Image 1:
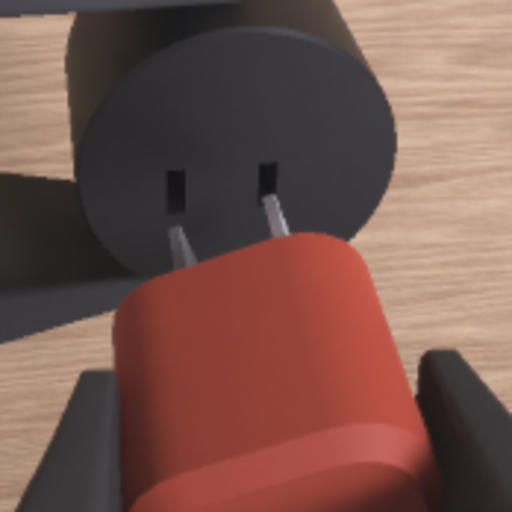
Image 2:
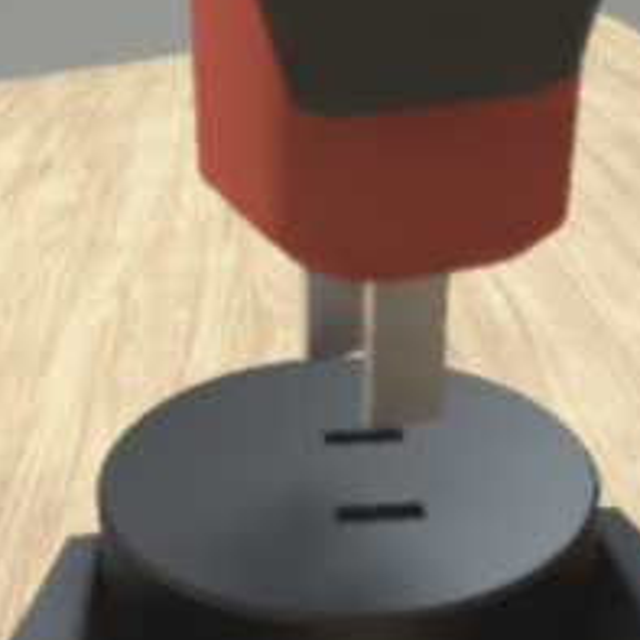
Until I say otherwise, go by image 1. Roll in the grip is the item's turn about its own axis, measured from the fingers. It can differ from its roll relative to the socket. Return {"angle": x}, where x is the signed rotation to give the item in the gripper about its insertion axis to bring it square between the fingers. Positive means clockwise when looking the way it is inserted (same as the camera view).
{"angle": 17}

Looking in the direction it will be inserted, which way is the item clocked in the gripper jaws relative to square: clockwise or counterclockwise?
Counterclockwise

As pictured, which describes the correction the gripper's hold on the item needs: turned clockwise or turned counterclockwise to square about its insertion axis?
It needs to be turned clockwise.

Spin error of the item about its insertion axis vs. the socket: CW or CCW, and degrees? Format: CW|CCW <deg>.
CCW 19

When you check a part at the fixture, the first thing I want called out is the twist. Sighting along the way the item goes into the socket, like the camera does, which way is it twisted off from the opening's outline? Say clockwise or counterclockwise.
counterclockwise

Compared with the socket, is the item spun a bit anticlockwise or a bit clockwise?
anticlockwise

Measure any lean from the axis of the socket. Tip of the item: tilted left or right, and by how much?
Right by 2°

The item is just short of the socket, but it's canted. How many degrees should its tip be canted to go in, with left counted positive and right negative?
+2°
